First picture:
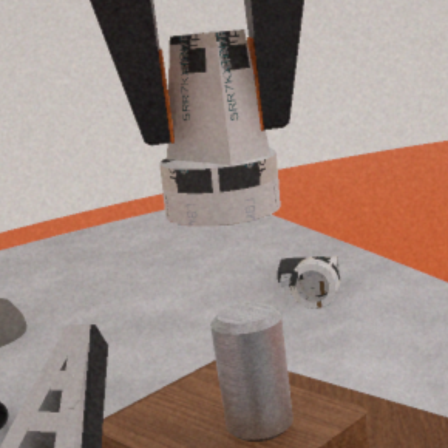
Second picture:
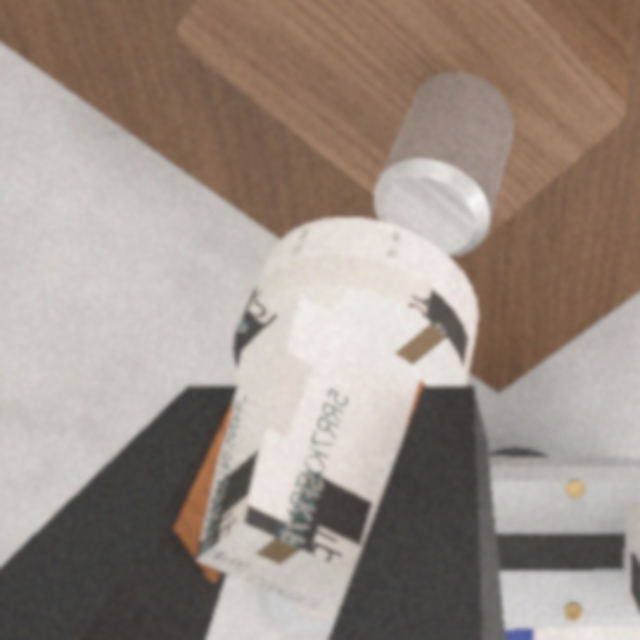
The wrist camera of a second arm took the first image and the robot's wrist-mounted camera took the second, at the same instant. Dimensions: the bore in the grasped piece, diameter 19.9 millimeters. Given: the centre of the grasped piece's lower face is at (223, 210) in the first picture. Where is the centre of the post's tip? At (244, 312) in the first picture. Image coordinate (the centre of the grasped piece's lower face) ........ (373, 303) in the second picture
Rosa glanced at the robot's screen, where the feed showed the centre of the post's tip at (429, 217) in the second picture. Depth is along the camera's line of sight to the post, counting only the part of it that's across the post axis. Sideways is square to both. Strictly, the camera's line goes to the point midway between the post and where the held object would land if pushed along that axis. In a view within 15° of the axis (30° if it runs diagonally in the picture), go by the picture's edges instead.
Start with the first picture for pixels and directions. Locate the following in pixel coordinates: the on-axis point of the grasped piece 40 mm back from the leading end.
(207, 49)
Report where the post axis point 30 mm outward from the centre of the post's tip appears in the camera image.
(229, 197)
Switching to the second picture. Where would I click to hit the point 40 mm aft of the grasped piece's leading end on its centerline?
(300, 541)
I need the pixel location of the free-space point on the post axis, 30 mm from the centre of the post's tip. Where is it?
(387, 338)
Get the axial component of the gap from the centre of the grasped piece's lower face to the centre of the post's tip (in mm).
26 mm
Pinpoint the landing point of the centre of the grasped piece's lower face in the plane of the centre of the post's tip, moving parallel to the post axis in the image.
(413, 199)
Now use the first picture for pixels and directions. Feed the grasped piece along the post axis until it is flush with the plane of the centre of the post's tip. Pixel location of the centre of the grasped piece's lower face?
(236, 309)
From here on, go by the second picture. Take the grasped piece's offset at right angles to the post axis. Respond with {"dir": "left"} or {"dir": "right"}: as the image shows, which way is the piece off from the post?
{"dir": "left"}
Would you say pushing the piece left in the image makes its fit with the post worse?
Yes
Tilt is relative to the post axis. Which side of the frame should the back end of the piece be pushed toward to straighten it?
Left
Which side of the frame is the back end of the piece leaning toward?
Right
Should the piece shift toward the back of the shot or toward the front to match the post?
Toward the back
